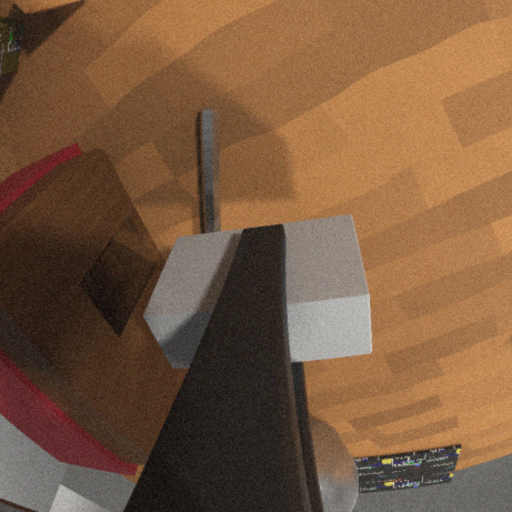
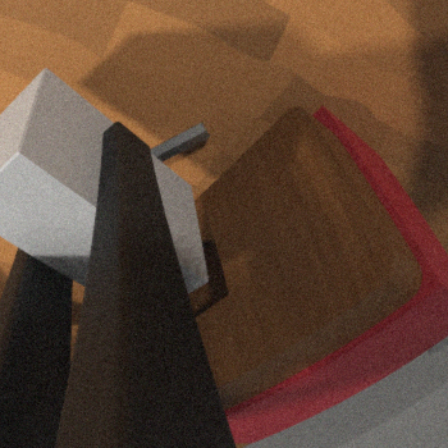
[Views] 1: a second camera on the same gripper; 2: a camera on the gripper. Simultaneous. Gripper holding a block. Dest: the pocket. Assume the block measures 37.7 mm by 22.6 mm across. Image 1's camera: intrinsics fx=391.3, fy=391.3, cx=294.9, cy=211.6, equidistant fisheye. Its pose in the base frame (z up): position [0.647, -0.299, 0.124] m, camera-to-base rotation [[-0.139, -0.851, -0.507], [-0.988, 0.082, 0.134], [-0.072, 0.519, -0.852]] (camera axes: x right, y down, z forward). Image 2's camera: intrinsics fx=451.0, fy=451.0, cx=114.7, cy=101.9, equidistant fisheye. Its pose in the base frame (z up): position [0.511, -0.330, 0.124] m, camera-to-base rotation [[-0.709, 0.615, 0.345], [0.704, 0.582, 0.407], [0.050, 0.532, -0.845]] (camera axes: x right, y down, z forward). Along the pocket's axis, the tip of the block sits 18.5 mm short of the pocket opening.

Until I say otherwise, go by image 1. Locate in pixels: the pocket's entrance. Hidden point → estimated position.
x=123, y=272

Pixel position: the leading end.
x=173, y=299

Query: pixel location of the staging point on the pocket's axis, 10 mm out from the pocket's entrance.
x=146, y=268

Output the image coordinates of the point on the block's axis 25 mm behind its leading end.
x=249, y=292

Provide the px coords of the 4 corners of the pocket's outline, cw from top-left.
x=129, y=215, x=157, y=264, x=119, y=337, x=79, y=283

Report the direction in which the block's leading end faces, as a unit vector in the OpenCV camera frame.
[-0.99, 0.13, 0.09]

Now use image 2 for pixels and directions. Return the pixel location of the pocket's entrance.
x=192, y=264

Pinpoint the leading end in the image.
x=170, y=249

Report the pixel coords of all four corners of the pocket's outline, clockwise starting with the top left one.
x=162, y=241, x=204, y=203, x=229, y=294, x=177, y=329

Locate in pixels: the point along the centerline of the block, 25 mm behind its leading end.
x=107, y=206

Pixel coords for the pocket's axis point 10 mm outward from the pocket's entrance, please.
x=169, y=255

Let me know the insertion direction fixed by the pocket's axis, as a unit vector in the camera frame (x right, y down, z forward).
[0.81, 0.47, 0.35]

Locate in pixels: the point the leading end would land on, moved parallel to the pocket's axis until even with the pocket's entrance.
x=214, y=267

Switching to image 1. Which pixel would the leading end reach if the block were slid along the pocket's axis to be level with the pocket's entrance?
x=128, y=305

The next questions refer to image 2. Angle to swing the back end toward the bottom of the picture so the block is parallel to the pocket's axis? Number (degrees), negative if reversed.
8.8

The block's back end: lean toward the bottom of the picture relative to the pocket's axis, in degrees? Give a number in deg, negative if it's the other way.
-8.8

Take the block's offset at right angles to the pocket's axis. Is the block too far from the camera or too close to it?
Too close to the camera, by 11 mm.

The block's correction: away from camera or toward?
Away from the camera.

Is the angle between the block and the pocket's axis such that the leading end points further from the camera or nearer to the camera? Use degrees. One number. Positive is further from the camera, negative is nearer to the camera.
2.6

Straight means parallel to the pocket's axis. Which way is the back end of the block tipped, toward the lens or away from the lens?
Toward the lens

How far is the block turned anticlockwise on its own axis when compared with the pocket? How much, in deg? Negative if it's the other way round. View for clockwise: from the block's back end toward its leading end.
-0.5

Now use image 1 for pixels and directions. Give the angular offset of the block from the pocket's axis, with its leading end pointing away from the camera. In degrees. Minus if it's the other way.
-8.0

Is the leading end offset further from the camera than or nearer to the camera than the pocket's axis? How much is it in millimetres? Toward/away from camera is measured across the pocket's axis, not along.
0 mm
